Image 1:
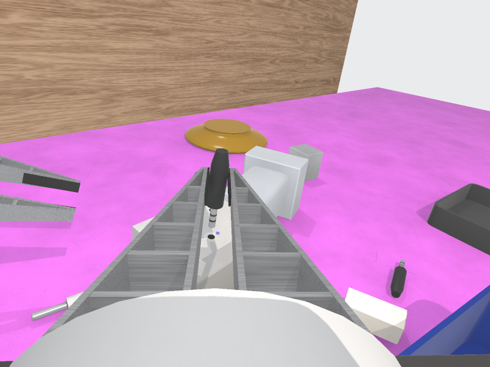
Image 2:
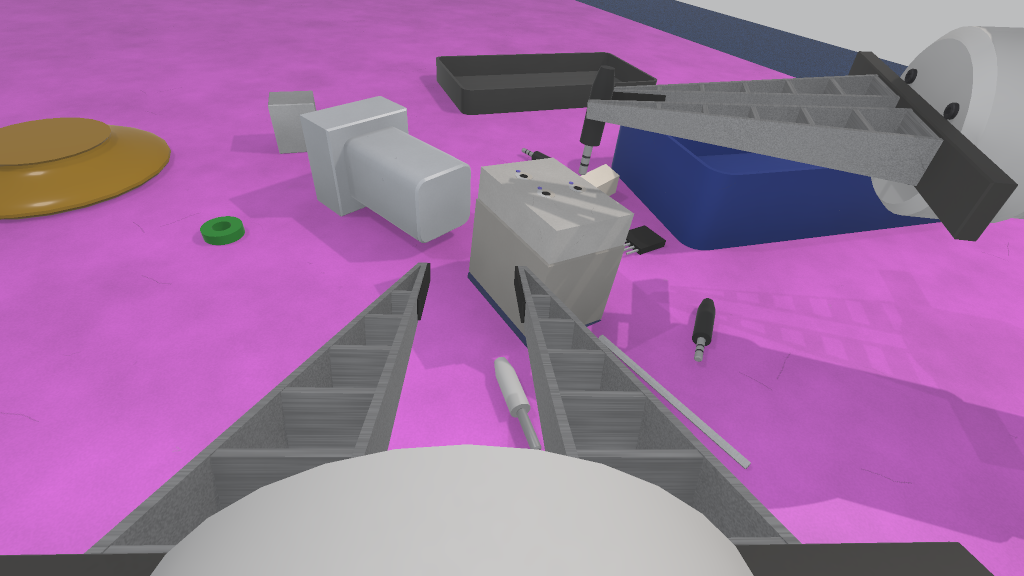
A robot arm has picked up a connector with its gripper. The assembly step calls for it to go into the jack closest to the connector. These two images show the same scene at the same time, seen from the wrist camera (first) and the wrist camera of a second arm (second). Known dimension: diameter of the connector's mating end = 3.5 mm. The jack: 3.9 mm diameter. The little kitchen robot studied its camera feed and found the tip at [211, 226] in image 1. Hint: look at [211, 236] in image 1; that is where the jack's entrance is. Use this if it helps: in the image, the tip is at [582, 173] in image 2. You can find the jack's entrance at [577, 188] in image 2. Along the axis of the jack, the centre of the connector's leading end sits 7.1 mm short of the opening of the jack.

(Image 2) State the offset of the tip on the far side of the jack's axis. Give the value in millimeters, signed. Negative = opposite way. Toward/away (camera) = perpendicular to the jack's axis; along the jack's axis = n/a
-0.5
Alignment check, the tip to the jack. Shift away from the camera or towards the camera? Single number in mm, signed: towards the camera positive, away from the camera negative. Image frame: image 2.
-0.5
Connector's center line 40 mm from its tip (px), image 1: [221, 157]
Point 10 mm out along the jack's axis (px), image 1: [213, 221]
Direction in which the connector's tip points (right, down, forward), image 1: [-0.16, 0.86, 0.49]
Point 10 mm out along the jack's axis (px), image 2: [582, 166]
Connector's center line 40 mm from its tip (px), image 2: [605, 76]
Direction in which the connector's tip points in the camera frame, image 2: [-0.14, 0.79, 0.60]
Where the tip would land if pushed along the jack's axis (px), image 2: [578, 188]
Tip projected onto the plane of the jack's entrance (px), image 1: [210, 237]
